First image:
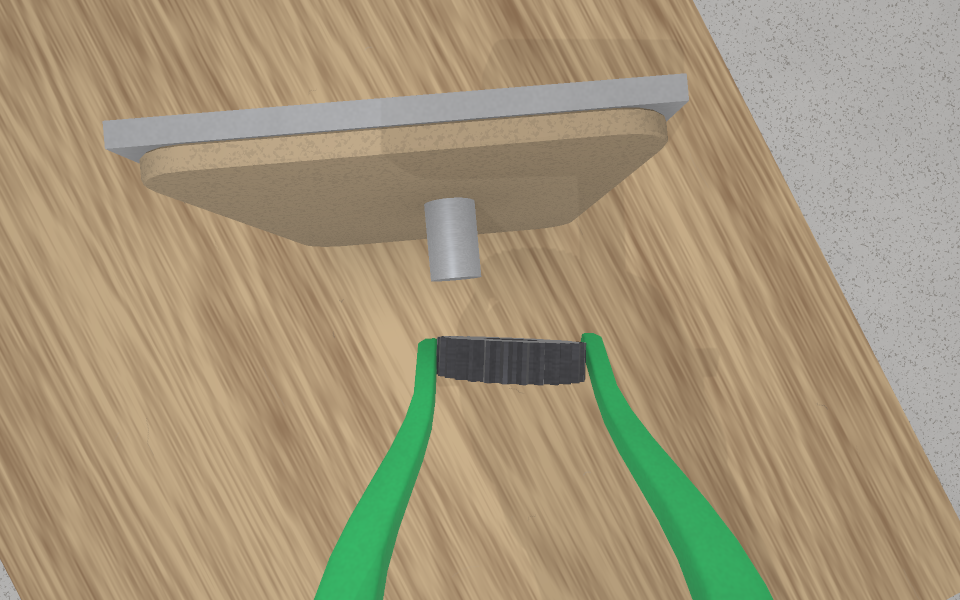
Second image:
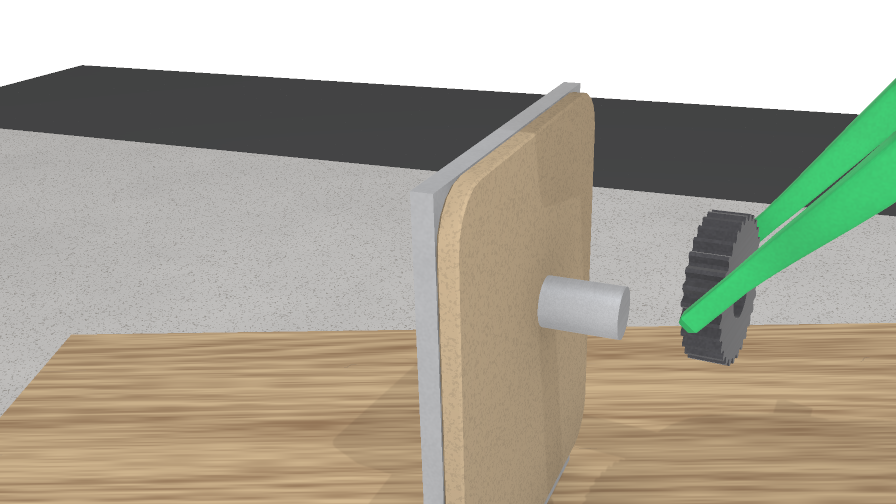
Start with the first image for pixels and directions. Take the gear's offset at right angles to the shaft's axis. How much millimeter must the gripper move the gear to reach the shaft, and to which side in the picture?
12.9 mm to the left

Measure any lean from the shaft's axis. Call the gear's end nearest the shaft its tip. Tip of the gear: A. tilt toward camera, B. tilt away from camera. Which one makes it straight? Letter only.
A

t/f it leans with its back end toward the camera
true

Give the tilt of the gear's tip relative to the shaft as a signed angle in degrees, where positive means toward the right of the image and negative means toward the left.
+7°

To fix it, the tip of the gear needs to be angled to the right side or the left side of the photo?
It needs to be angled to the left side.

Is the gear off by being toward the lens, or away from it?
Toward the lens, 4.7 mm.
